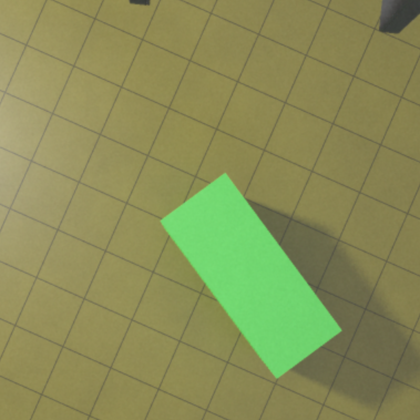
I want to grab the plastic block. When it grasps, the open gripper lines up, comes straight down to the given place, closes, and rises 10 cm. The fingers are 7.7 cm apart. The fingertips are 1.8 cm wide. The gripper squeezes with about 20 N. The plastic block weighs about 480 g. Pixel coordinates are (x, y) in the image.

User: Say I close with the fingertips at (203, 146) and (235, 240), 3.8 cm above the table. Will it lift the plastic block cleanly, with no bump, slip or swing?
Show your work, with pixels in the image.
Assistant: Way in: a finger hits the plastic block at (253, 235).
Answer: No.
